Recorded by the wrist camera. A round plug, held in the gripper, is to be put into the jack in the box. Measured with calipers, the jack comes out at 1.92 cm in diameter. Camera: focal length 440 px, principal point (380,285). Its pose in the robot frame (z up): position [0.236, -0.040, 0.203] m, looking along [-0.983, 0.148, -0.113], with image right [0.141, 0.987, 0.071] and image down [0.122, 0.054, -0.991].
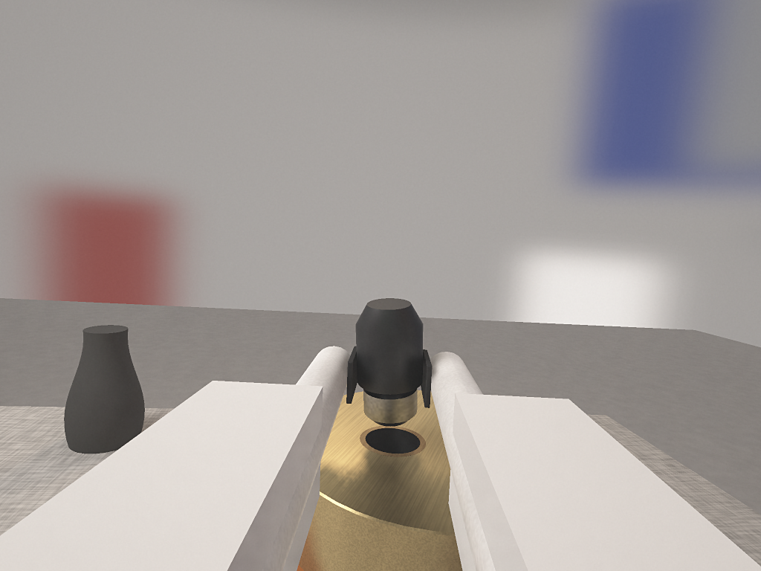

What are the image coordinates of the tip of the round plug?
(390,416)

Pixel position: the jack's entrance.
(392,440)

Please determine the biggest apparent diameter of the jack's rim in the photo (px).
55

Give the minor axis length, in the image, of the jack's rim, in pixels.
25

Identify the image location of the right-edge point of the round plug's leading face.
(409,417)

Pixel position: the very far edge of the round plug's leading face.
(391,407)

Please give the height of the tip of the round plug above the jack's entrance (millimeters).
8.2

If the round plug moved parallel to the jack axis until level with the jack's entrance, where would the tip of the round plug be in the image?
(388,438)

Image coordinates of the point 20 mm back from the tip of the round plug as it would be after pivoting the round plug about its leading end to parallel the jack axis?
(394,360)

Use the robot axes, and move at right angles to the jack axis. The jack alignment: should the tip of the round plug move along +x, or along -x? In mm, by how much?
0.9 mm +x

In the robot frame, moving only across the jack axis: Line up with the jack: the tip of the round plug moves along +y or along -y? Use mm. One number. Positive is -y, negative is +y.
-1.2

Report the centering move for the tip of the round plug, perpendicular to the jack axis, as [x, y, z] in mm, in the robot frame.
[0.9, 1.2, 0.0]

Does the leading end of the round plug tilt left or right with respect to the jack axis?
Right

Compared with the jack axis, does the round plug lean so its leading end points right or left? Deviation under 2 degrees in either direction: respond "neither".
Right

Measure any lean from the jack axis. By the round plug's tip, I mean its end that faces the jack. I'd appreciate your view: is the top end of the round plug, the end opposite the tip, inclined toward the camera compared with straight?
Yes

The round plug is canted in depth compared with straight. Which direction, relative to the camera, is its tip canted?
Away from the camera
